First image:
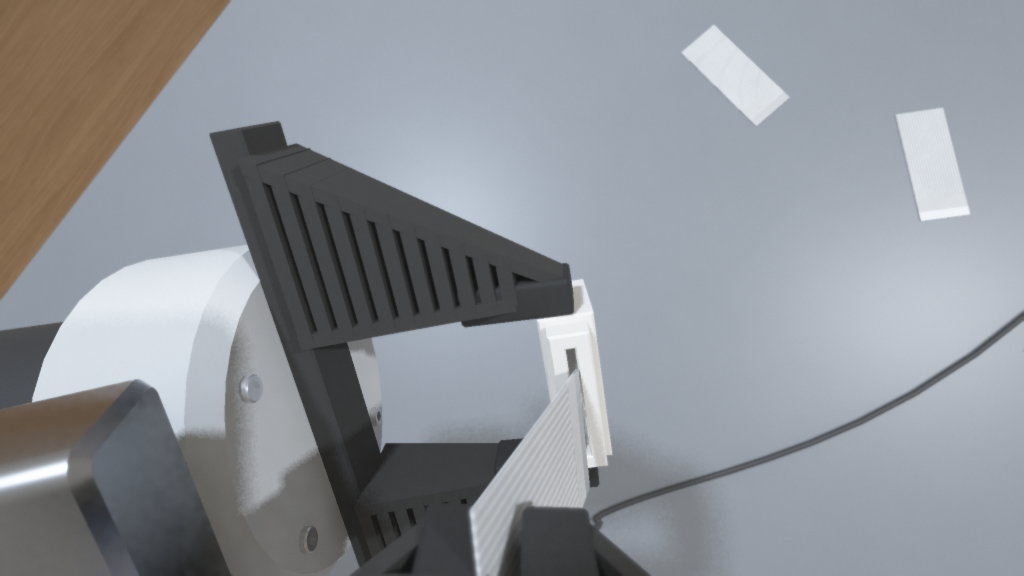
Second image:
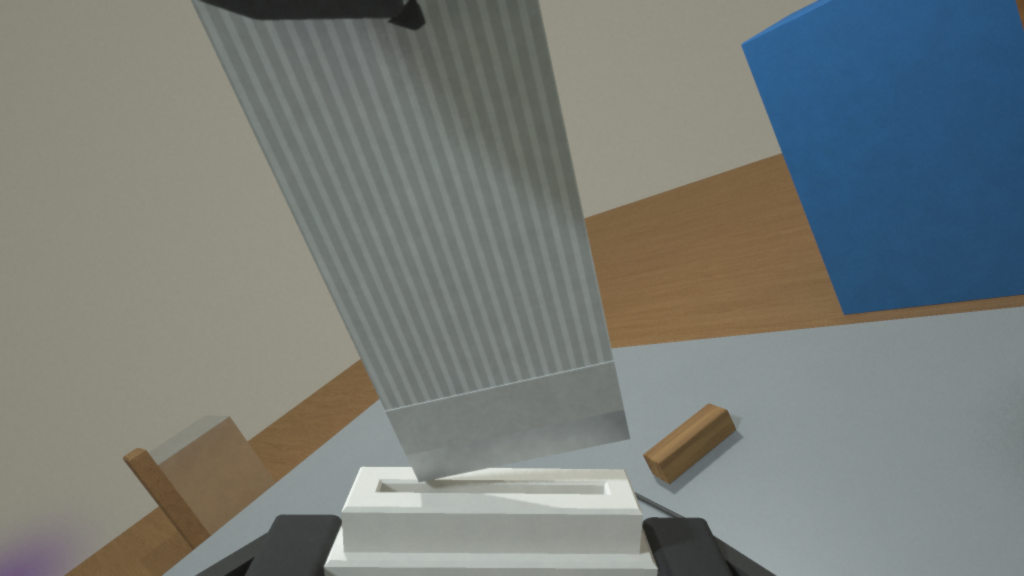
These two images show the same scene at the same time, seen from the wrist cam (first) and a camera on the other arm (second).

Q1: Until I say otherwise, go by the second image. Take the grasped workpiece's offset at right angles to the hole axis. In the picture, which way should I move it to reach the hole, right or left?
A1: left
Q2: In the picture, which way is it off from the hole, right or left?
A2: right
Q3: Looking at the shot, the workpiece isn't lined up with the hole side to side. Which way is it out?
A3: Right
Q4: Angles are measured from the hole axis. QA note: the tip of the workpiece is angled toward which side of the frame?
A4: Right
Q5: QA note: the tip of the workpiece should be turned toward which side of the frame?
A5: Left
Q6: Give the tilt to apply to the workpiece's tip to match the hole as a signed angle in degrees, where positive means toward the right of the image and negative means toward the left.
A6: -16°
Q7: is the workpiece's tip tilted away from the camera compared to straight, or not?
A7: yes
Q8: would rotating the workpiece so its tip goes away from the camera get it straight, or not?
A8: no
